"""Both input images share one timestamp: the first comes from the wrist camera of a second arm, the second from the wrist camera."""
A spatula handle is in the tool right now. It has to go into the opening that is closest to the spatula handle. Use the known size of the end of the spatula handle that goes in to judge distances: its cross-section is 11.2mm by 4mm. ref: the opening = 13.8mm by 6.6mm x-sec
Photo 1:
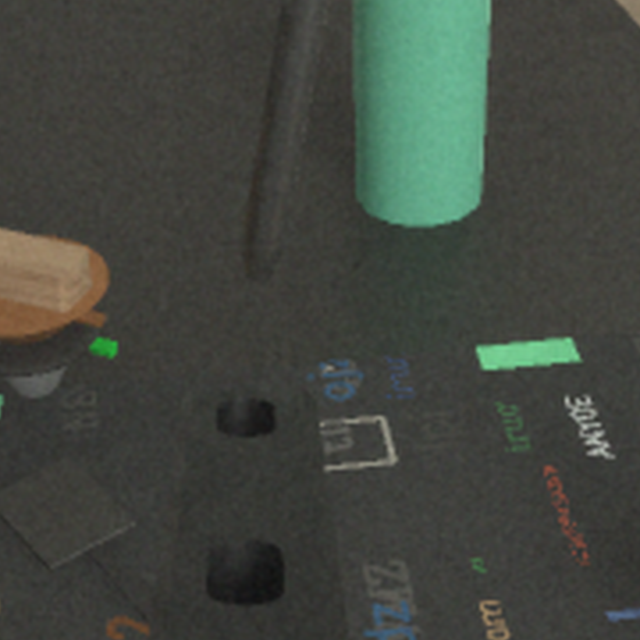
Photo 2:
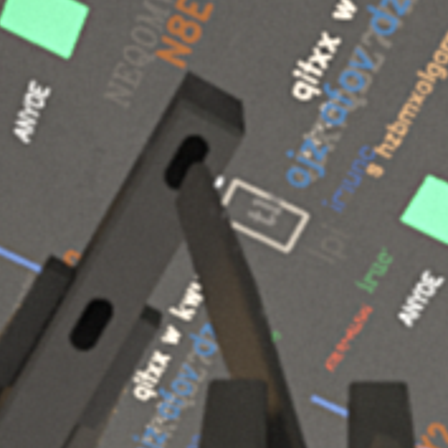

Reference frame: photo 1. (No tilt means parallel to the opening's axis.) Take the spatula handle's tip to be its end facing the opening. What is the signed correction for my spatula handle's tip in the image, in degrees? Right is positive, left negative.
10°
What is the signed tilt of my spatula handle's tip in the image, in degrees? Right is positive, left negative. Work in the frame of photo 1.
-10°
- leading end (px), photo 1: (256, 274)
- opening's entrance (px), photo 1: (246, 417)
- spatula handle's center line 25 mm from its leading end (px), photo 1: (296, 49)
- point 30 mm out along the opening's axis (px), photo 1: (246, 152)
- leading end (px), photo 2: (190, 180)
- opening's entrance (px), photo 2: (186, 162)
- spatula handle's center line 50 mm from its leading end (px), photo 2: (226, 283)
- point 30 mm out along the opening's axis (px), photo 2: (181, 199)
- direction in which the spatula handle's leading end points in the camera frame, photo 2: [-0.23, -0.26, 0.94]
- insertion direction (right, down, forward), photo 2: [-0.08, -0.17, 0.98]
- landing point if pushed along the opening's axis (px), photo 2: (192, 162)
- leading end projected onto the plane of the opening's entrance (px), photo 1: (256, 415)
